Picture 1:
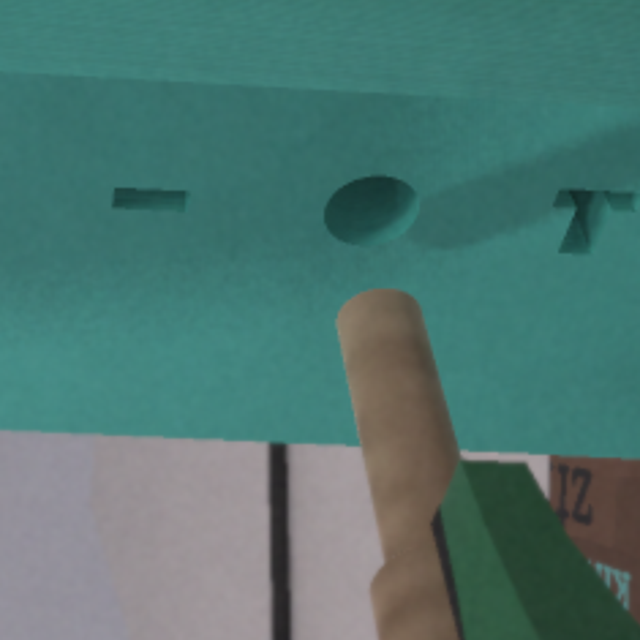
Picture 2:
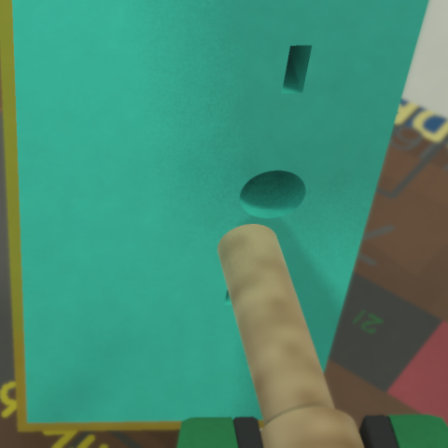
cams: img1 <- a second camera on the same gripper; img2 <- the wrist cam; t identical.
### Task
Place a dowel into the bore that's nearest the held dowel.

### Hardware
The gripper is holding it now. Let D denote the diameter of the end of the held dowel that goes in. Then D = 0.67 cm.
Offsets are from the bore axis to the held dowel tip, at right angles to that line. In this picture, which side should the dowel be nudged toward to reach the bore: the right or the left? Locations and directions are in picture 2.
It should be nudged toward the right.

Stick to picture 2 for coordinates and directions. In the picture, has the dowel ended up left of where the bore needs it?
Yes

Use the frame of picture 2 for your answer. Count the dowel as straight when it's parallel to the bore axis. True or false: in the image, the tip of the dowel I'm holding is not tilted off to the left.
False
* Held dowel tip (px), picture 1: [379, 319]
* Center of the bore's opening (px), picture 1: [371, 211]
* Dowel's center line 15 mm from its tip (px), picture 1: [413, 465]
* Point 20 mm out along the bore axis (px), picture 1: [419, 400]
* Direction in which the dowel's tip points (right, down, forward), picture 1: [0.02, -0.63, 0.78]
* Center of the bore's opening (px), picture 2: [272, 194]
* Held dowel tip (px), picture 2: [247, 246]
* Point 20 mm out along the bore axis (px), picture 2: [307, 327]
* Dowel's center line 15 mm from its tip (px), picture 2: [279, 350]
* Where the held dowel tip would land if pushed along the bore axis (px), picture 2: [236, 196]
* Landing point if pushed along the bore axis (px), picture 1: [362, 249]
